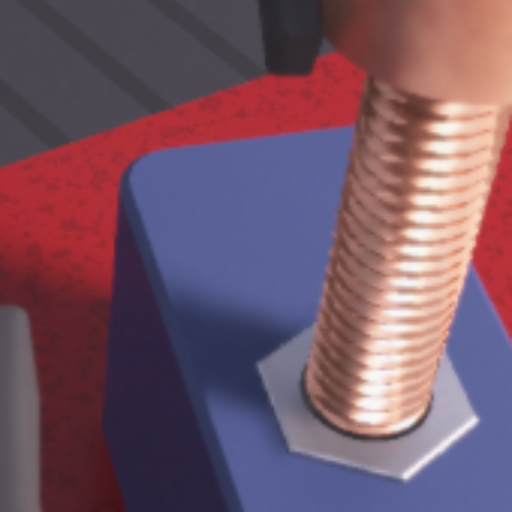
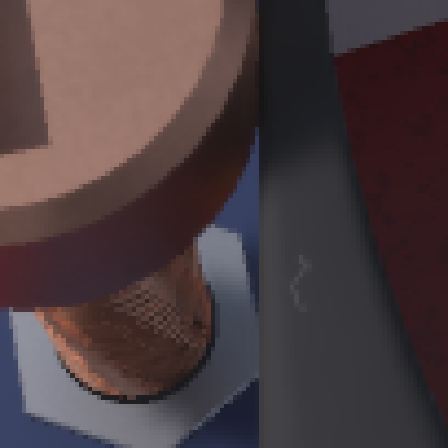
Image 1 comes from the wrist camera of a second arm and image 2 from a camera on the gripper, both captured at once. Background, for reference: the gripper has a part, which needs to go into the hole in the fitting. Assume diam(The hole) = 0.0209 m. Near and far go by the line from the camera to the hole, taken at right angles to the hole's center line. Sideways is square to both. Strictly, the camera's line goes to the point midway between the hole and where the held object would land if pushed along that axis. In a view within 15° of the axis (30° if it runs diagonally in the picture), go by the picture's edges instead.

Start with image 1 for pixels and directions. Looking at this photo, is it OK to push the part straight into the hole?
Yes. It's lined up and straight, so push it straight in.
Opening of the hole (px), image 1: [366, 389]
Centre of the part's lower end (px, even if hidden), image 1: [366, 389]
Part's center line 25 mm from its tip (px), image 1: [393, 278]
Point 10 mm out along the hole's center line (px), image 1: [376, 347]
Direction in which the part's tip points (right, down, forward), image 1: [-0.04, 0.66, 0.75]
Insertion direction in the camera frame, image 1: [-0.04, 0.66, 0.75]
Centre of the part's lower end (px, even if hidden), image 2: [134, 322]
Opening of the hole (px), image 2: [134, 322]
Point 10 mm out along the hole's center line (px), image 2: [124, 301]
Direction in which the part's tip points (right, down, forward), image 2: [0.08, 0.43, 0.90]
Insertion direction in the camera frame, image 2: [0.08, 0.43, 0.90]
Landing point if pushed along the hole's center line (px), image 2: [134, 322]
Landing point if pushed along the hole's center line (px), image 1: [366, 389]
